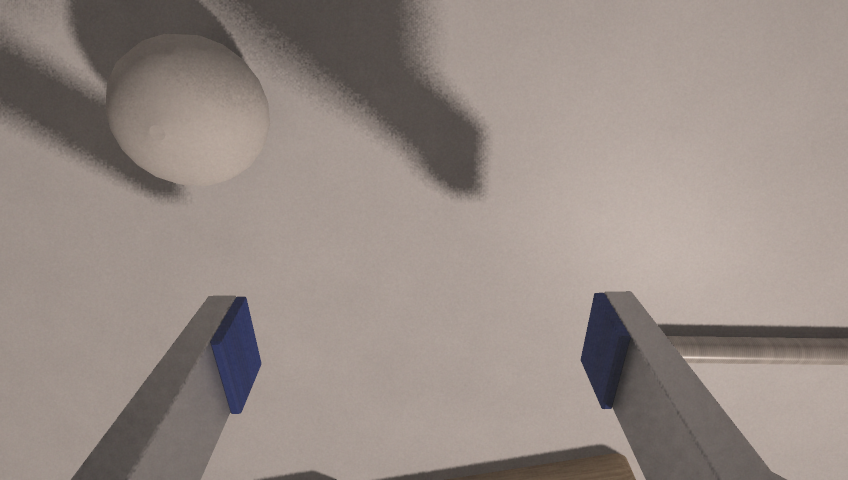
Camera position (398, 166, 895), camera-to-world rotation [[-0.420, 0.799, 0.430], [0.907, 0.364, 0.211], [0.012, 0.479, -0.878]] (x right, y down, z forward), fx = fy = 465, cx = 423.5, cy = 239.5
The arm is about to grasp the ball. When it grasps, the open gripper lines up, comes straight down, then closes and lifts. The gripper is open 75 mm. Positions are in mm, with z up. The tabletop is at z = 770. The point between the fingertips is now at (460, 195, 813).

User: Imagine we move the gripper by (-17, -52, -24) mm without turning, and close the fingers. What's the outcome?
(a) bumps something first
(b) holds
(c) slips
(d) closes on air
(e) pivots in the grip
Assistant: b

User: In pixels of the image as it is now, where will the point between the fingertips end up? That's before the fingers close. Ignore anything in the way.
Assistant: (248, 136)

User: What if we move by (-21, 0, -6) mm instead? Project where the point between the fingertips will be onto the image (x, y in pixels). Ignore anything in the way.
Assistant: (460, 243)

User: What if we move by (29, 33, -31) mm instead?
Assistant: (476, 364)

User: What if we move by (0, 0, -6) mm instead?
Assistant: (421, 312)

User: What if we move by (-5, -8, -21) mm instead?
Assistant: (402, 252)

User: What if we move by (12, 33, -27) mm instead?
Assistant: (501, 333)

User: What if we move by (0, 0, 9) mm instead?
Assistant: (421, 356)
